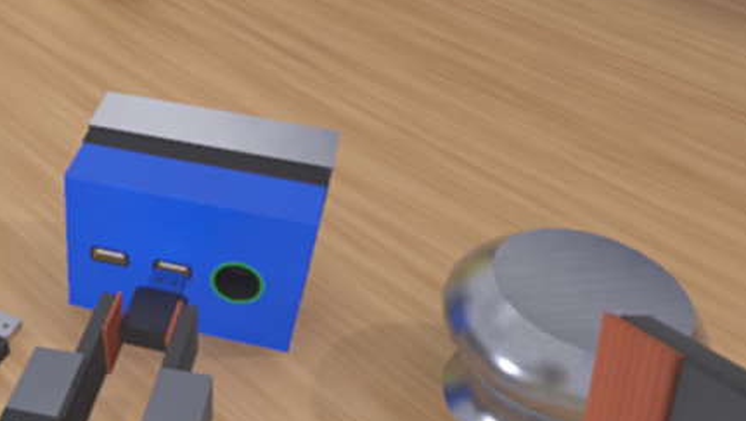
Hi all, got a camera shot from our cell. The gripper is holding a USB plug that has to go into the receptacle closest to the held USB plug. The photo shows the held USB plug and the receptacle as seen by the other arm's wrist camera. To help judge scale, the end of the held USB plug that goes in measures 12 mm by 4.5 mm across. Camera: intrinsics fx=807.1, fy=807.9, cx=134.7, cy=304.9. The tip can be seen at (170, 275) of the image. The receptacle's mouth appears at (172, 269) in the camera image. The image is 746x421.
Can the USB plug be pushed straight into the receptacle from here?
Yes. It's lined up and straight, so push it straight in.

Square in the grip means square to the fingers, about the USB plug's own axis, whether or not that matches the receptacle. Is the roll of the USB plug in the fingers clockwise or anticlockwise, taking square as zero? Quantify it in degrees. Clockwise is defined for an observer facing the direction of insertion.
Clockwise, 5°

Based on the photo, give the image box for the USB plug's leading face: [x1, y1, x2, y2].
[153, 267, 187, 283]

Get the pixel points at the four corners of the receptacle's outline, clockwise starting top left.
(155, 261), (189, 268), (188, 278), (155, 271)

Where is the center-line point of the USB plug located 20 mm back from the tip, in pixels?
(155, 314)

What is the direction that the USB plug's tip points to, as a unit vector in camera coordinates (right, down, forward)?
[0.27, -0.67, 0.69]

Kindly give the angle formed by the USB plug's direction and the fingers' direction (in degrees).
0°

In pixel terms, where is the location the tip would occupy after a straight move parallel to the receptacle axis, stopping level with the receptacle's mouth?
(172, 269)

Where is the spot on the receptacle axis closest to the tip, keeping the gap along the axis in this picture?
(170, 275)
